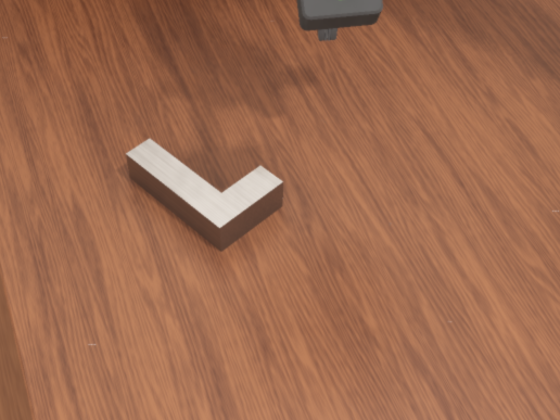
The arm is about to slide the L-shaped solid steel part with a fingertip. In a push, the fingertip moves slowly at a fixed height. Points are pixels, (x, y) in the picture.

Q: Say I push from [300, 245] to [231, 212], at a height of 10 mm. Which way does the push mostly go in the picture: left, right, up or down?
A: left

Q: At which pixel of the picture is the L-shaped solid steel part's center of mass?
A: [203, 195]

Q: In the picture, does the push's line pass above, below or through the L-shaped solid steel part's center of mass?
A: Through it

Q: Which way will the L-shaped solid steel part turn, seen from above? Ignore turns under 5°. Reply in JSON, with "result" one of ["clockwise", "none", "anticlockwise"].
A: {"result": "none"}
